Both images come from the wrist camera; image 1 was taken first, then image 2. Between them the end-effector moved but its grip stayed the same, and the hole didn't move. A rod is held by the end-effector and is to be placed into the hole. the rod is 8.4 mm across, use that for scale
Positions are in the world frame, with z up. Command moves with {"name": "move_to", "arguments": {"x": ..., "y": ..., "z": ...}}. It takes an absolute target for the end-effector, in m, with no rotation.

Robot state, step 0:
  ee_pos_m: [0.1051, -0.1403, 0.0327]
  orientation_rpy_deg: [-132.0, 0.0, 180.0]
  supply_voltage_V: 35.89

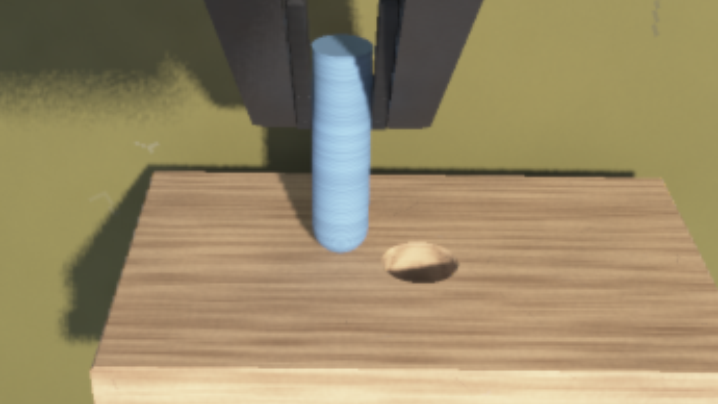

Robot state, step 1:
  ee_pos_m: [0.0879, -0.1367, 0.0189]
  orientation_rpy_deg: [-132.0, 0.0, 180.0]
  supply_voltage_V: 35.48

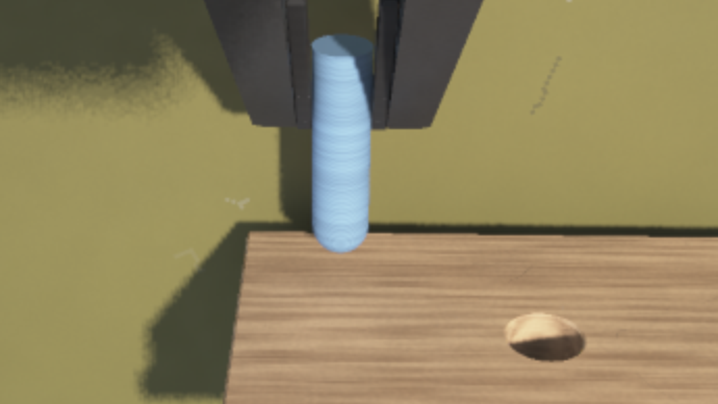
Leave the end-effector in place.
{"name": "move_to", "arguments": {"x": 0.0879, "y": -0.1367, "z": 0.0189}}
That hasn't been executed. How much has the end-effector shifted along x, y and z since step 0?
[-0.0172, 0.0036, -0.0138]
